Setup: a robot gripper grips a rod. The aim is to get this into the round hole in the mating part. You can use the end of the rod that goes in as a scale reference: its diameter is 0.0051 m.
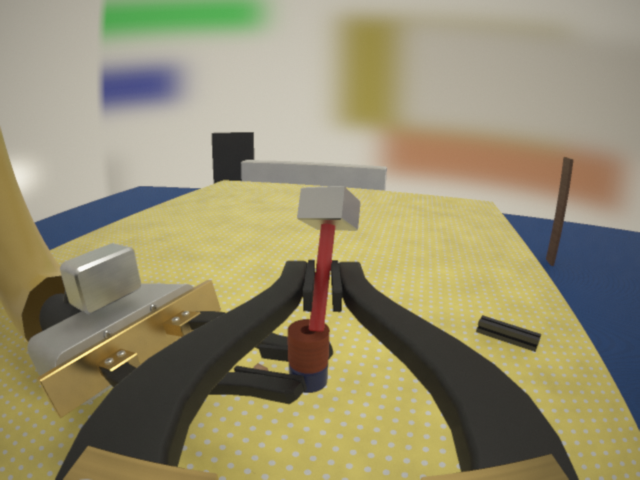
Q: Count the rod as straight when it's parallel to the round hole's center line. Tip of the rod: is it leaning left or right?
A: Left.
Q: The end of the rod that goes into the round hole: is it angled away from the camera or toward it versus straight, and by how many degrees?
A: Toward the camera, 30°
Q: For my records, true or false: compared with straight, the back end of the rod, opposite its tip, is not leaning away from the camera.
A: False
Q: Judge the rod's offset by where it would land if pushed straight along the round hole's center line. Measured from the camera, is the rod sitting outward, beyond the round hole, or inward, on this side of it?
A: Inward
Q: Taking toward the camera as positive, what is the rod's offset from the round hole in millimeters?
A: 2.1 mm
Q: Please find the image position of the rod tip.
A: [316, 330]
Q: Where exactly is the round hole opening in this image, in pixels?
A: [308, 329]
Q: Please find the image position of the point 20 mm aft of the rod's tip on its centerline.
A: [323, 270]
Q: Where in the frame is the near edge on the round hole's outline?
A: [308, 334]
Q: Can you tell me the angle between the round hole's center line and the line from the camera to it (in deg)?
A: 56
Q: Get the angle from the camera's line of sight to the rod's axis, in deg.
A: 86
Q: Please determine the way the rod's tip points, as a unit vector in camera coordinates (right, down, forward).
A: [-0.11, 0.98, -0.17]
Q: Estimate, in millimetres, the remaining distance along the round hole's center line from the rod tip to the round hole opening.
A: 1.2 mm
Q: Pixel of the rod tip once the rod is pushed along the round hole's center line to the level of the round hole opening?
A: [316, 333]
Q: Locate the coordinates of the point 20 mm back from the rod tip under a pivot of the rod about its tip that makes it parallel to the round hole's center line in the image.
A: [317, 276]
